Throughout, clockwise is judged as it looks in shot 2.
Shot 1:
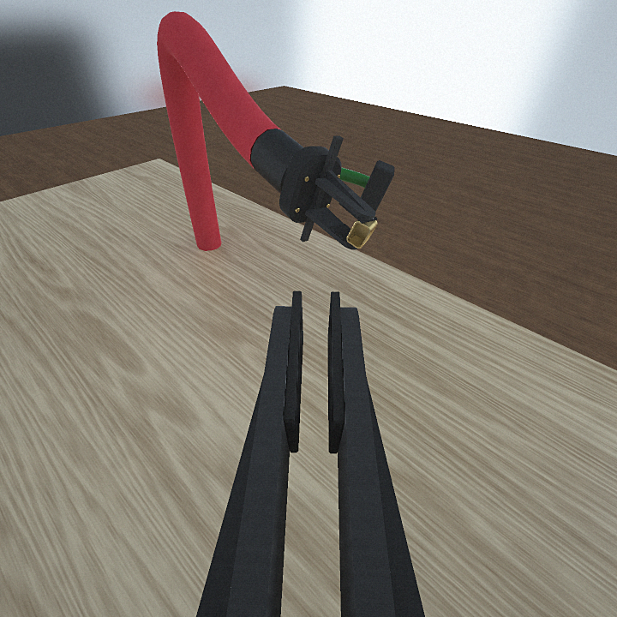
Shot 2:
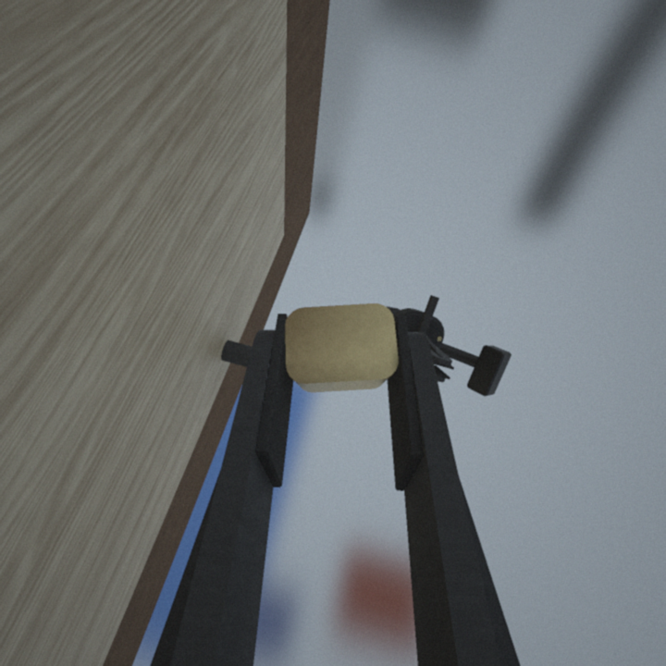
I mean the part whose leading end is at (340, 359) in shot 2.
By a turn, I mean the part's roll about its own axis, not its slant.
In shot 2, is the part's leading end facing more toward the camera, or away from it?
Away
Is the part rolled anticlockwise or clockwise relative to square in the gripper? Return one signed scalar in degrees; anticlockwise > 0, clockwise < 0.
+4.5
